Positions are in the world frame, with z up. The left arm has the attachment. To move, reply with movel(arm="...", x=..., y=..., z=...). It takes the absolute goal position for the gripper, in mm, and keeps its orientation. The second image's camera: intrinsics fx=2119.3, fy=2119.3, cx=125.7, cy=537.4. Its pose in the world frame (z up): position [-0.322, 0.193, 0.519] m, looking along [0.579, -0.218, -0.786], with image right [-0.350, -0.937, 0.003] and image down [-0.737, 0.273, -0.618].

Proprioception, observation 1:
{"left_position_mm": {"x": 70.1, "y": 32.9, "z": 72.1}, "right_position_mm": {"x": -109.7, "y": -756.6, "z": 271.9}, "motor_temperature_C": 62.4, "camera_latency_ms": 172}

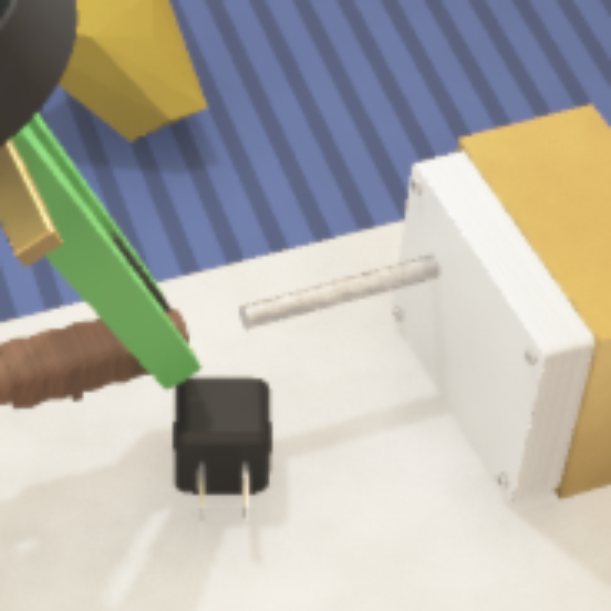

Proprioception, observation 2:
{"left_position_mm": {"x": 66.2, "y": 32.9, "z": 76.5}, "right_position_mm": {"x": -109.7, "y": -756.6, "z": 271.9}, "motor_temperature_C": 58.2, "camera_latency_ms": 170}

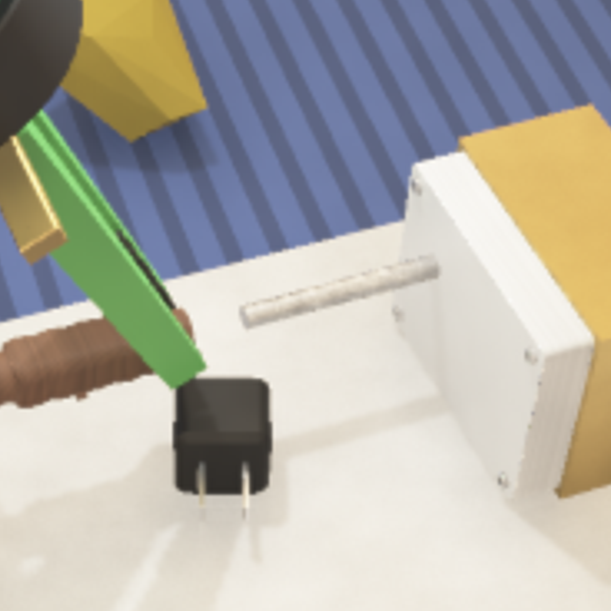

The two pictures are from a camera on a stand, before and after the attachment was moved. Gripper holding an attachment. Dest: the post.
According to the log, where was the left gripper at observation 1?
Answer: {"x": 70.1, "y": 32.9, "z": 72.1}
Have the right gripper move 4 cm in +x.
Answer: movel(arm="right", x=-69.7, y=-756.6, z=271.9)
